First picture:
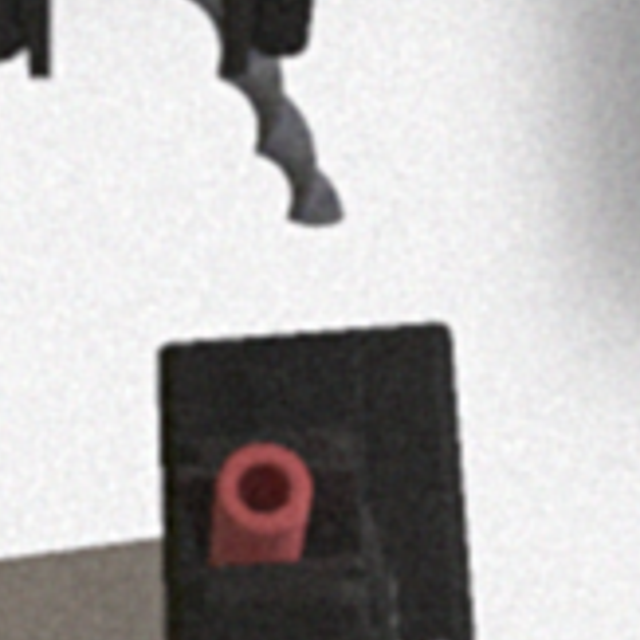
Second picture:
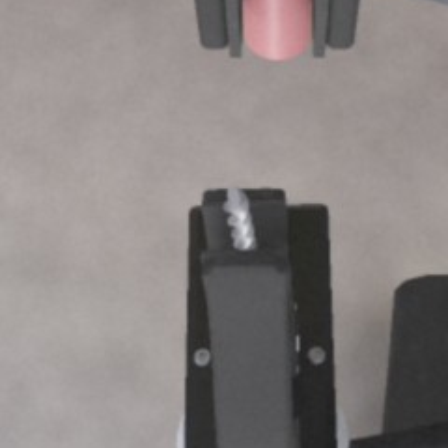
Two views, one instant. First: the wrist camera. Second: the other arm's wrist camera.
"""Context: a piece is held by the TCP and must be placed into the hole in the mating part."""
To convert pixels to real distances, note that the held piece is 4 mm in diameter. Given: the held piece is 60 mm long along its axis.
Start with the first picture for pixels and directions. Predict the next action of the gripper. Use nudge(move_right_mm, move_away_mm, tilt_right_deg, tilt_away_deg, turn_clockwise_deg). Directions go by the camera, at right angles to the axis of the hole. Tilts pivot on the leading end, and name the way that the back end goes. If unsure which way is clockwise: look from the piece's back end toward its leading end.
nudge(-1.2, -6.9, 15, 4, 0)
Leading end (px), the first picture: (316, 216)
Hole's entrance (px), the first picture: (263, 487)
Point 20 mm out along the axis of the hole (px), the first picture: (275, 395)
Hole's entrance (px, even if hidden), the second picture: (277, 34)
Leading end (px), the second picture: (233, 197)
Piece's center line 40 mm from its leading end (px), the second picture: (246, 248)
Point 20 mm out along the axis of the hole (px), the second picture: (277, 126)
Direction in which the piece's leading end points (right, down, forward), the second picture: [-0.01, -0.13, -0.99]
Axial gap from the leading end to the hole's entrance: 35.7 mm
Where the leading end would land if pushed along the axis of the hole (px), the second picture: (221, 50)
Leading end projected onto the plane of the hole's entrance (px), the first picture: (287, 412)
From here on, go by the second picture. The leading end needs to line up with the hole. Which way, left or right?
Right
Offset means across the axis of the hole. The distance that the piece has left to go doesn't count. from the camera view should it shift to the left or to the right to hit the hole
to the right
